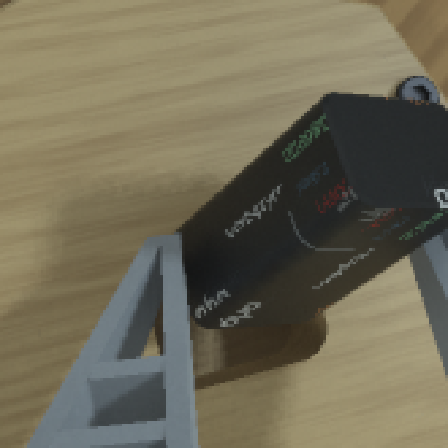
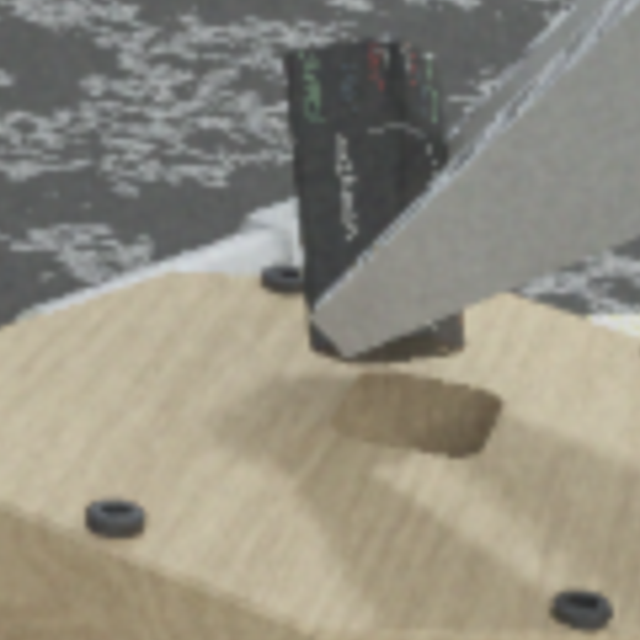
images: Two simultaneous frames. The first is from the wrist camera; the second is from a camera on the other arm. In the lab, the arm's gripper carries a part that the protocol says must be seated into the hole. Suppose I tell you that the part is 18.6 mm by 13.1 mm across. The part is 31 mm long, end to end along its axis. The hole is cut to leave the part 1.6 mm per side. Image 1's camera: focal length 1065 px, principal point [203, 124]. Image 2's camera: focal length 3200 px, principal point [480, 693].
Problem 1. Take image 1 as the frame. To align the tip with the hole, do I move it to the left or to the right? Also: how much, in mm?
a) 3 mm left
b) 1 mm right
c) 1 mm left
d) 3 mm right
b
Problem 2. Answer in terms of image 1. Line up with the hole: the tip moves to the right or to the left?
right
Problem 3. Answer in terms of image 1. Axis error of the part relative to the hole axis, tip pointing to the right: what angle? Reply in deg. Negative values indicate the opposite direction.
-20
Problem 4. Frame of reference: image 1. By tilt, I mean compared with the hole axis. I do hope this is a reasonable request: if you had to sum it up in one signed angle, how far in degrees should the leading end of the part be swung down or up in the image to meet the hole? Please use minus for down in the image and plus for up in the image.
+22°
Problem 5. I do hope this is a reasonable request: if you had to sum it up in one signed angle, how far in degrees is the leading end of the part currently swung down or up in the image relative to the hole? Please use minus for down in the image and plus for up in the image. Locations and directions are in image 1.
-22°
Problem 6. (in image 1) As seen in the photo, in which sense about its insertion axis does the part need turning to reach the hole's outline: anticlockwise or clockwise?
anticlockwise
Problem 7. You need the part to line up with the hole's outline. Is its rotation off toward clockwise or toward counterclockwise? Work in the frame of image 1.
It's off toward clockwise.
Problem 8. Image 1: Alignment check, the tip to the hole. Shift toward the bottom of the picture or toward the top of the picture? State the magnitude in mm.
down, 4 mm
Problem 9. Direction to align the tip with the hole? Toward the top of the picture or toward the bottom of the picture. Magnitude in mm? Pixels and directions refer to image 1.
down, 4 mm
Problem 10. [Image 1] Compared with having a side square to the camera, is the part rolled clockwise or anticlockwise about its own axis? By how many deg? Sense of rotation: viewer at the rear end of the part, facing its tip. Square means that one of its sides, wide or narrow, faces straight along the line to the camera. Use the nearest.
clockwise, 28°
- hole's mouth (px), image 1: [237, 310]
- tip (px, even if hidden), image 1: [242, 277]
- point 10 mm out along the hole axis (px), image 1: [258, 309]
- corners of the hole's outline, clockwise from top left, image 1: [139, 267], [302, 227], [334, 352], [170, 397]
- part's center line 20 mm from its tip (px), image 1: [340, 200]
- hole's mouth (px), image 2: [419, 412]
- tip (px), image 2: [389, 352]
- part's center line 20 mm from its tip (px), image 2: [372, 165]
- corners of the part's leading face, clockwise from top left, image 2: [308, 351], [421, 337], [466, 354], [359, 367]
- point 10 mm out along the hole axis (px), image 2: [431, 324]
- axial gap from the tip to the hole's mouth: 6 mm
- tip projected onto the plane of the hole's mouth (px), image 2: [382, 405]
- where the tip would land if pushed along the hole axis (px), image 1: [231, 279]
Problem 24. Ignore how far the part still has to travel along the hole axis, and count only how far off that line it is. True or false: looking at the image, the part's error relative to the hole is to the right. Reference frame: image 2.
False
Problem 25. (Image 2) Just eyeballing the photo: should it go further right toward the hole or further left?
It should go further right.
